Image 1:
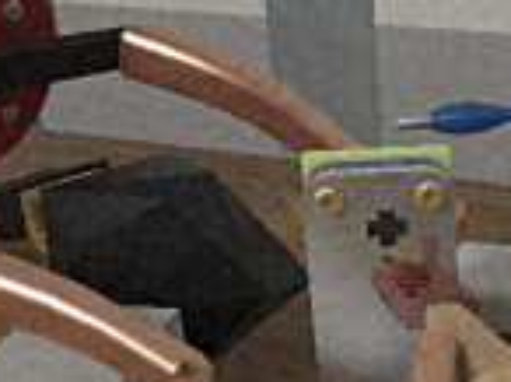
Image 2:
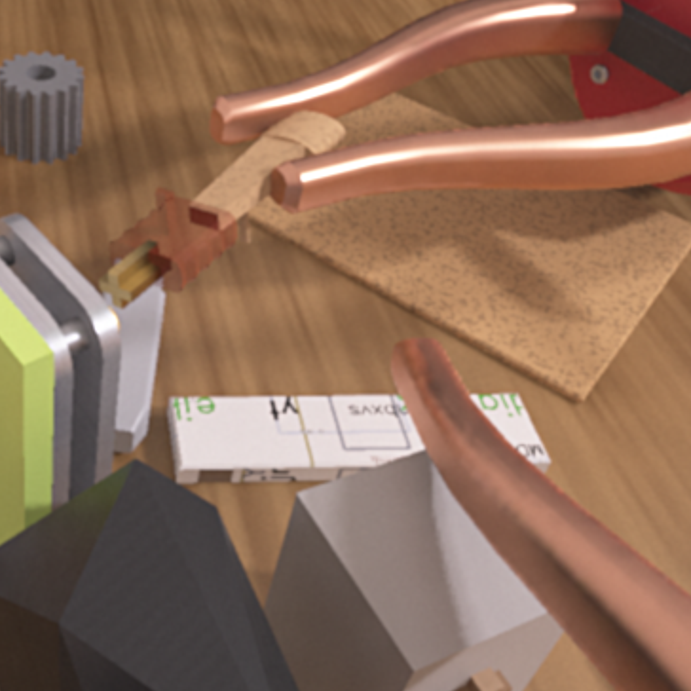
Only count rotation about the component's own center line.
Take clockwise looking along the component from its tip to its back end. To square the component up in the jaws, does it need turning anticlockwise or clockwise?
clockwise

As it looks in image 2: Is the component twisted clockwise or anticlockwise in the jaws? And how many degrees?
12° anticlockwise
